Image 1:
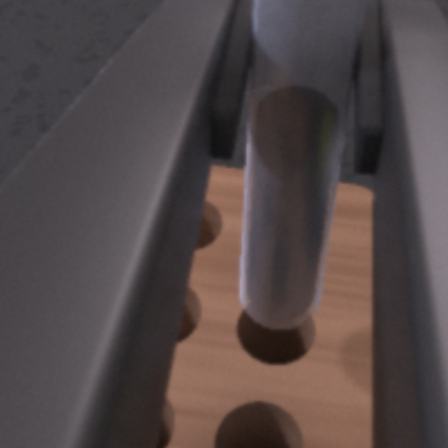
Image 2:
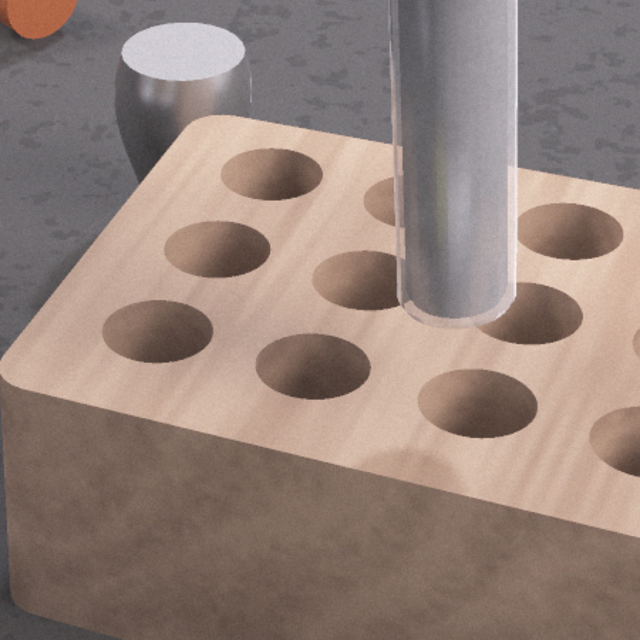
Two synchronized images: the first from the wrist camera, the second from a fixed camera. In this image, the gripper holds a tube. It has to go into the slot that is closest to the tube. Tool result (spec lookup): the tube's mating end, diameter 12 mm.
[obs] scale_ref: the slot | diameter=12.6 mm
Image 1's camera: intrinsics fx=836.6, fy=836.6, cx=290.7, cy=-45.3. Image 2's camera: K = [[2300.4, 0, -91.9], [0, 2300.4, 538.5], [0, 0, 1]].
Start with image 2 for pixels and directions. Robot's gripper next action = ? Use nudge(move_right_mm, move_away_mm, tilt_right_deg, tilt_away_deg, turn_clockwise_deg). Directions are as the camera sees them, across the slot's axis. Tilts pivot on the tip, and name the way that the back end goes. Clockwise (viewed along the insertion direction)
nudge(3.2, -0.5, 5, -1, 0)
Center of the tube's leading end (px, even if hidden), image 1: [280, 294]
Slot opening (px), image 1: [276, 328]
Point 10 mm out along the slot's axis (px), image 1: [280, 287]
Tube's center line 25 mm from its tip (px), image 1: [290, 185]
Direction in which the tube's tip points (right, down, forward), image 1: [-0.06, 0.81, 0.58]
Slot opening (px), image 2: [477, 402]
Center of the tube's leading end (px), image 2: [456, 300]
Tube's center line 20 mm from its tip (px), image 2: [454, 129]
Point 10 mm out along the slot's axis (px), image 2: [485, 325]
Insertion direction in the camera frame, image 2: [0.07, 0.77, 0.63]
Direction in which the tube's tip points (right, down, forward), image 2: [0.15, 0.79, 0.60]
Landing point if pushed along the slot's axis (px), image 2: [447, 397]
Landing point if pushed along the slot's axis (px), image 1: [274, 347]
